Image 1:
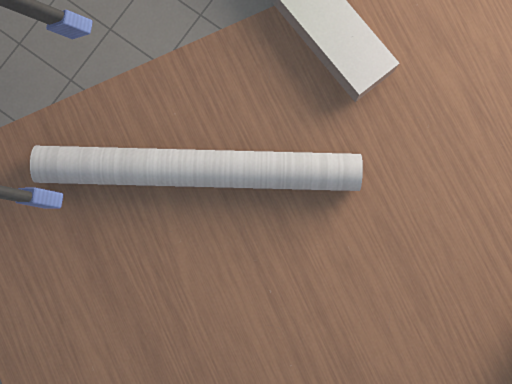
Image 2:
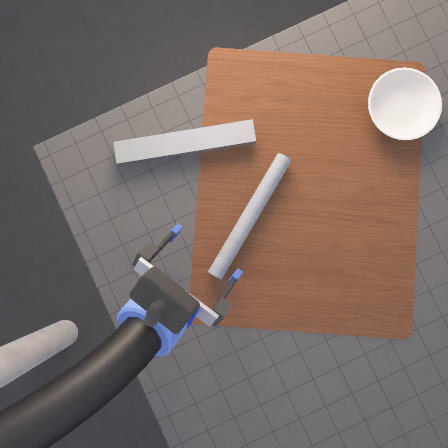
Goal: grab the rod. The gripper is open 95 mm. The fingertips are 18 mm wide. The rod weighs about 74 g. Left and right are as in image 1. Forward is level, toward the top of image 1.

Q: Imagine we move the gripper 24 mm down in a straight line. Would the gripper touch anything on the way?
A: No
